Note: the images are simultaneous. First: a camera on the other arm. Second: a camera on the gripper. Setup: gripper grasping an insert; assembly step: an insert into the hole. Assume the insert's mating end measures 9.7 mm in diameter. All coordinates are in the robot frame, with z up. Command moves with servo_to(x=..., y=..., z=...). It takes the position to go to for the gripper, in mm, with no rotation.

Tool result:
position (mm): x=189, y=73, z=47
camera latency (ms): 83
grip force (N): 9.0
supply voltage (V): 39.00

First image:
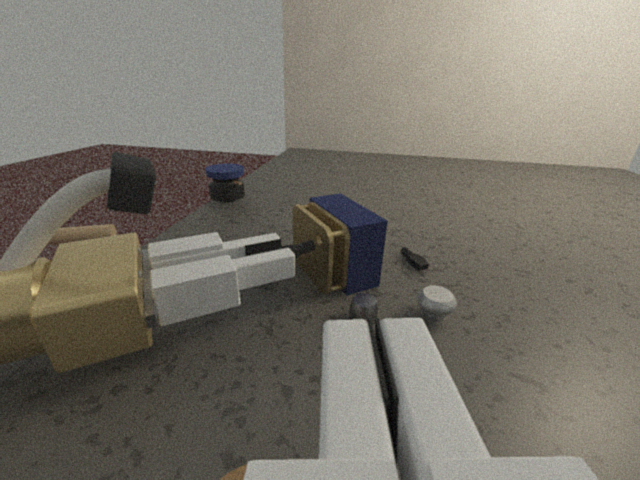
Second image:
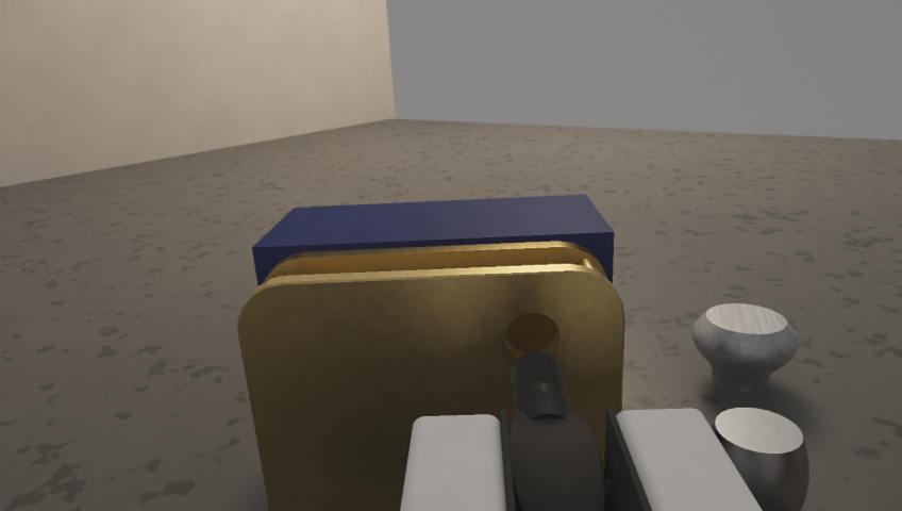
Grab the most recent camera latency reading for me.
83 ms
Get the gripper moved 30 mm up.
servo_to(x=189, y=73, z=77)
